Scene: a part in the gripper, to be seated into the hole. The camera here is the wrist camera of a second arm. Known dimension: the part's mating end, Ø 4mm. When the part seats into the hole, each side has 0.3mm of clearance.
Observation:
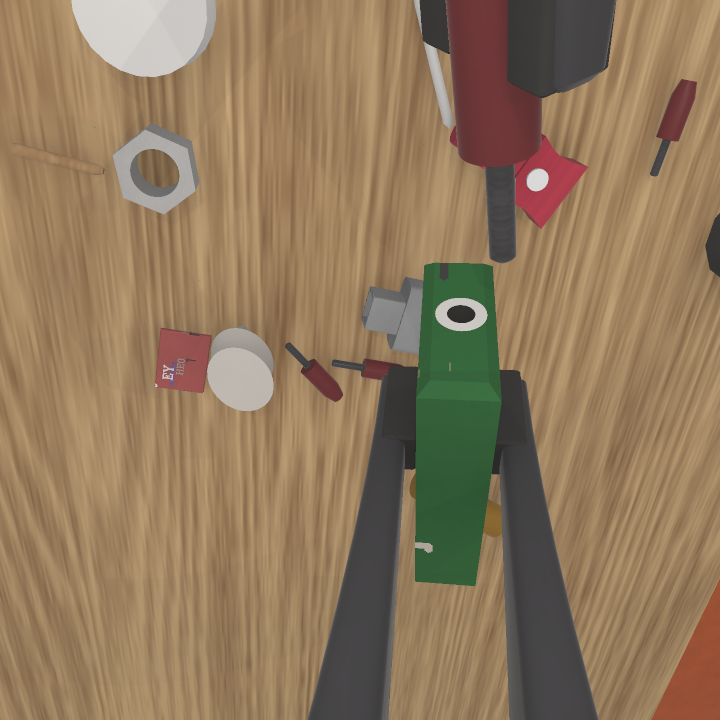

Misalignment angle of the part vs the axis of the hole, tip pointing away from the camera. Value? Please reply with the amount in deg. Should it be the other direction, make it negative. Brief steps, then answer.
If it were straight, the part would be seen about 55° from end-on
It's seen about 54° from end-on
Its rear end leans 55 - 54 = 1° towards the camera, so its tip points away from the camera
Answer: 1
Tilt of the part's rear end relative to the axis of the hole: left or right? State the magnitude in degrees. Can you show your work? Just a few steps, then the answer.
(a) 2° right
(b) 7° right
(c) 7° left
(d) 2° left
Tip at (502, 257)
30 mm back along its center line: (495, 51)
If it were straight, that would be at (527, 47)
The difference has a component of 31.2 px left
At about 8.62 px/mm, that's 31.2 / 8.62 = 3.6 mm
Its rear end leans asin(3.6 / 30) = 7° that way, so its tip points right
Answer: c
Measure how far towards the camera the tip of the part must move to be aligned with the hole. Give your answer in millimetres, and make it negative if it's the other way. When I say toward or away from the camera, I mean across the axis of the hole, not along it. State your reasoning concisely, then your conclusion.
Tip at (502, 257), hole at (461, 314)
Gap along the axis ≈ 12.0 mm
Pushed straight in, it lands at (495, 318)
Its miss has a component of 1.9 px towards the camera
Scale that way ≈ 3.92 px/mm
Offset = 1.9 / 3.92 = 0.5 mm
Answer: -0.5
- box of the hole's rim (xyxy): [447, 305, 475, 323]
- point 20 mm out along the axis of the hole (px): (468, 207)
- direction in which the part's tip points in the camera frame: [0.18, 0.71, 0.68]
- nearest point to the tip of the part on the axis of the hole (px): (465, 253)
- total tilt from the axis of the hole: 7°
